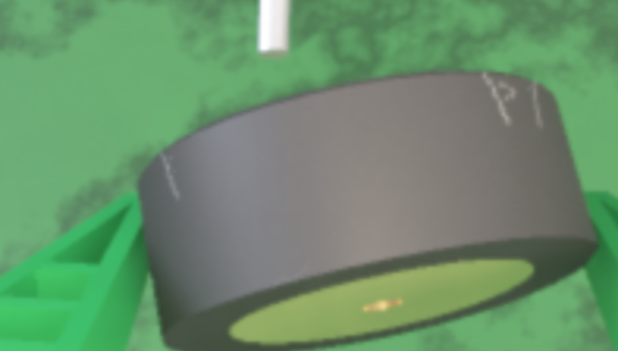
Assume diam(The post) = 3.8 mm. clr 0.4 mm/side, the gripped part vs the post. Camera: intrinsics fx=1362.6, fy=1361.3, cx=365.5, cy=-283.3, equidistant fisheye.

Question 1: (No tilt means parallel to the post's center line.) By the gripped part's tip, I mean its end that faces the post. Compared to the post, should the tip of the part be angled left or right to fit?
Right.
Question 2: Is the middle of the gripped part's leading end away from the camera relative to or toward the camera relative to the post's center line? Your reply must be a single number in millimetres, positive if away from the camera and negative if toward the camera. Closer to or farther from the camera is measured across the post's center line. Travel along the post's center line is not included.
-1.5
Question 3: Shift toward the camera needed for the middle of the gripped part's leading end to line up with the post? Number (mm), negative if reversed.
-1.5
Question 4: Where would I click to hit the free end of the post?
(273, 53)
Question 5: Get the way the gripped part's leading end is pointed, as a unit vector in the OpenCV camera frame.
[-0.21, -0.80, 0.56]
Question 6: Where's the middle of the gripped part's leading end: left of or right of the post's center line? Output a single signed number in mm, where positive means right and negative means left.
9.2
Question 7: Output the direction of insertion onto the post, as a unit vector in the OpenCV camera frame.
[-0.01, -0.82, 0.57]
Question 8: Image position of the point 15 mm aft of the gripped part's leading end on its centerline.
(374, 269)
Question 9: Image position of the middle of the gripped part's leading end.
(348, 151)
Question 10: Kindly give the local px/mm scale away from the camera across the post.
2.9
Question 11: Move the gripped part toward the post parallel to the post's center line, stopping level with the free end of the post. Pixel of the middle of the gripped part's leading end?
(348, 50)
